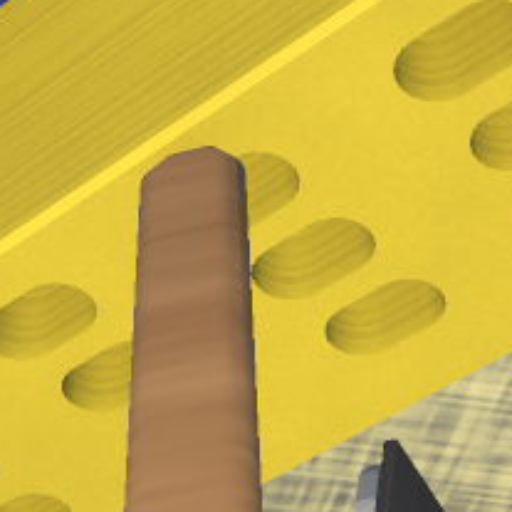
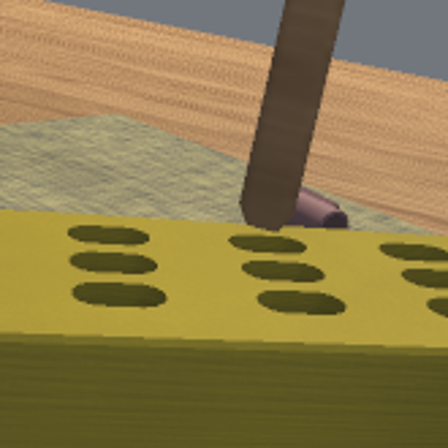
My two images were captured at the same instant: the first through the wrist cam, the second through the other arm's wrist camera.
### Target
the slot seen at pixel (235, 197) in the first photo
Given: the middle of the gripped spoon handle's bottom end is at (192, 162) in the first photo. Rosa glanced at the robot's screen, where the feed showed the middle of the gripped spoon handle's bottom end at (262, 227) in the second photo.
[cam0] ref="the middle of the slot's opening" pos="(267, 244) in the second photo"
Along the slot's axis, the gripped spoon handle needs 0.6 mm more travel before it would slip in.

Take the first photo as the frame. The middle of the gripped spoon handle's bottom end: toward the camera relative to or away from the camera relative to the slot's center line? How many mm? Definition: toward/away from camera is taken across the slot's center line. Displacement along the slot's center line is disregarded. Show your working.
The first photo: leading end at (192, 162), slot at (235, 197)
The second photo: leading end at (262, 227), slot at (267, 244)
Let g be the gap along the axis, d the offset away from the first photo's camera, and s the offset to the right in the first photo
s ≈ -4.7 mm
In the first photo it looks -4.1 mm out along the axis: 0.7 g + 0.71 d + 0.01 s = -4.1
In the second photo it looks 3.2 mm out along the axis: 0.94 g - 0.31 d - 0.14 s = 3.2
Solving: g = 0.6 mm, d = -6.3 mm
Final answer: toward, 6.3 mm

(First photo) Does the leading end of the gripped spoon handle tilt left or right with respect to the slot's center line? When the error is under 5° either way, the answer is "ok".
ok

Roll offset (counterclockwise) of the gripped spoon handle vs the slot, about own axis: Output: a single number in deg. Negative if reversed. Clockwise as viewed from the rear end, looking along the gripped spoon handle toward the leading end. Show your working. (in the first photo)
Across its leading end, its midline runs from (162, 169) to (223, 155)
Matched to the slot, that would run from (169, 180) to (216, 144)
So it's rolled about 26° clockwise
Final answer: -26

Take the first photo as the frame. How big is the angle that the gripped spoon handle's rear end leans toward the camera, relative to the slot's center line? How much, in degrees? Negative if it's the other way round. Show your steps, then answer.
If it were straight, the gripped spoon handle would be seen about 43° from end-on
It's seen about 31° from end-on
Its rear end leans 43 - 31 = 12° toward the camera, so its leading end points away from the camera
Final answer: 12

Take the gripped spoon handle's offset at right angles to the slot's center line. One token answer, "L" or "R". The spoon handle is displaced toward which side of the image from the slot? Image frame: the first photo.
L

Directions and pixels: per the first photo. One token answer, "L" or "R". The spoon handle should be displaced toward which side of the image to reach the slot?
R
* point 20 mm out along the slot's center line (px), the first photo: (241, 328)
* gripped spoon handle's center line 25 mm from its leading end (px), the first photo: (192, 292)
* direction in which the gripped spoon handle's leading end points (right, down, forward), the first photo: [0.00, -0.52, 0.85]
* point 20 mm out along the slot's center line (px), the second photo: (282, 148)
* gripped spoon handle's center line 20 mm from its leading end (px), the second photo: (284, 133)
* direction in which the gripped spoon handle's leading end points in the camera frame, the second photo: [-0.22, 0.95, 0.20]
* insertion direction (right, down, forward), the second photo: [-0.13, 0.92, 0.38]
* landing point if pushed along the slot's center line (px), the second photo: (261, 230)
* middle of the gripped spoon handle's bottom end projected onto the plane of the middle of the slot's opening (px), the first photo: (192, 158)
